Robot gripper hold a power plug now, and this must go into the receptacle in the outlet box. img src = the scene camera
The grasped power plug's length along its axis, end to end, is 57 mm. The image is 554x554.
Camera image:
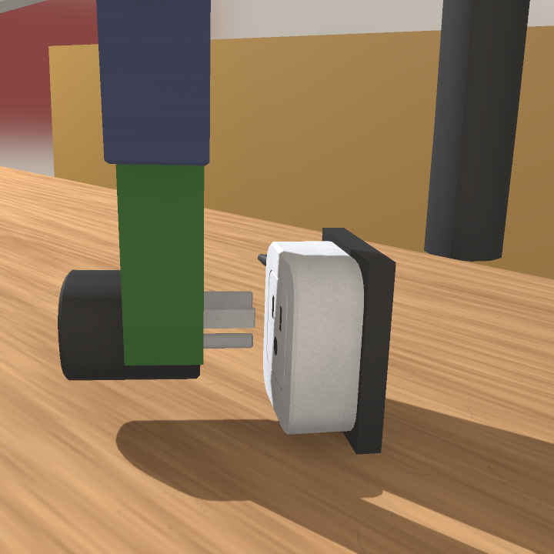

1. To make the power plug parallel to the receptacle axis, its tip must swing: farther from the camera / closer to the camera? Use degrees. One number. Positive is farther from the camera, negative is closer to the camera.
5

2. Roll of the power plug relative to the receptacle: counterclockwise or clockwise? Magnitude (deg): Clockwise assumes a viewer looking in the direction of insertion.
7° clockwise

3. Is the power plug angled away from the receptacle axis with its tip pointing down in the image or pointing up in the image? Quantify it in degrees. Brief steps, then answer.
Tip at [253, 324]
50 mm back along its center line: [92, 324]
If it were straight, that would be at [90, 328]
The difference has a component of 3.7 px up in the image
At about 3.27 px/mm, that's 3.7 / 3.27 = 1.1 mm
Its rear end leans asin(1.1 / 50) = 1° that way, so its tip points down in the image
=> 1° down

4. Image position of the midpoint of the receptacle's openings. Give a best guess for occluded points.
[276, 328]

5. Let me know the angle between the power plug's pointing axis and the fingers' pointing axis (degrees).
90

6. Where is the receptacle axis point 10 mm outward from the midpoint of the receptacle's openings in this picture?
[244, 329]

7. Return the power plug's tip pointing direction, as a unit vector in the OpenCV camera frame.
[0.99, 0.00, 0.11]

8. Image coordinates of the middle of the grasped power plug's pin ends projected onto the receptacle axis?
[255, 328]

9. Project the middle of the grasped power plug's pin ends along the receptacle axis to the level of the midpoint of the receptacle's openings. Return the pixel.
[274, 323]
